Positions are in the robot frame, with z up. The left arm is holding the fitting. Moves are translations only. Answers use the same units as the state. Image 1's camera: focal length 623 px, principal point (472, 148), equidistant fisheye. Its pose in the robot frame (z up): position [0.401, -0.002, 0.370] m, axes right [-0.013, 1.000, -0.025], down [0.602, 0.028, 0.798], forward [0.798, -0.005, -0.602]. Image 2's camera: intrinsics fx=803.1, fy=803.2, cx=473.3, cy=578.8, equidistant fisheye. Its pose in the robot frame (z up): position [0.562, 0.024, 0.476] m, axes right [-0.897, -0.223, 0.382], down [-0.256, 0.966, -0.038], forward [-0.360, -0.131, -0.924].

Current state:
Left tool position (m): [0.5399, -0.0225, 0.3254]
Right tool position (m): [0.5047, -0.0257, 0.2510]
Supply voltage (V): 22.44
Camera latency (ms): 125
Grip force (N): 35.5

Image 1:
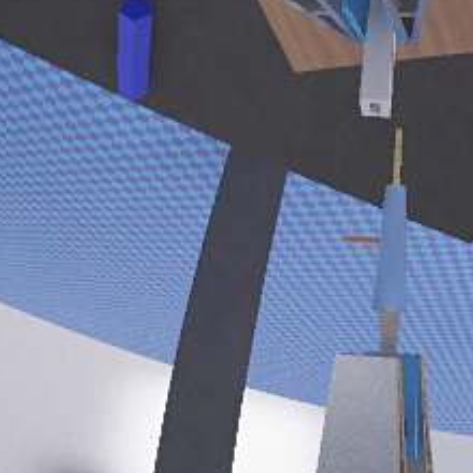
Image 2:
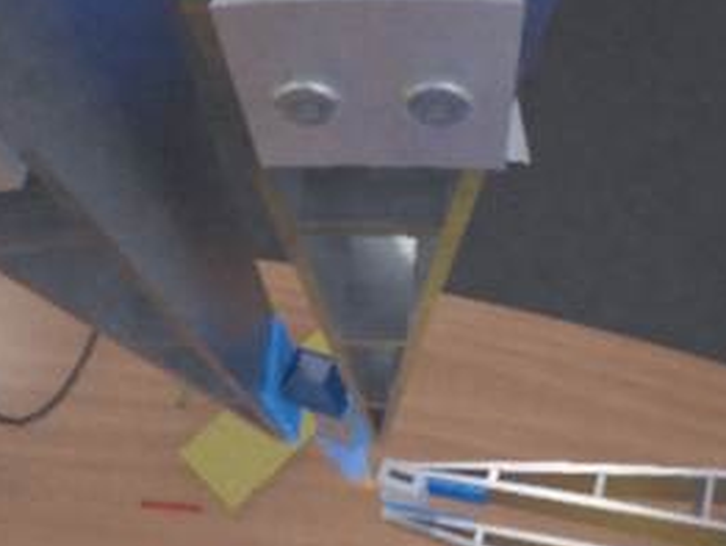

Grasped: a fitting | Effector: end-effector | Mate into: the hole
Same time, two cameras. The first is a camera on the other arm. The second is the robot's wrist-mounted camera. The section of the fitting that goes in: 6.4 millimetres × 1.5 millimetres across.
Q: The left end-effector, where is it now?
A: [0.5399, -0.0225, 0.3254]
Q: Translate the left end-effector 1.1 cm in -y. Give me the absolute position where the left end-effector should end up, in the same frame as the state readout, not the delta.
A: [0.5399, -0.0335, 0.3254]
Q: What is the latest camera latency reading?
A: 125 ms
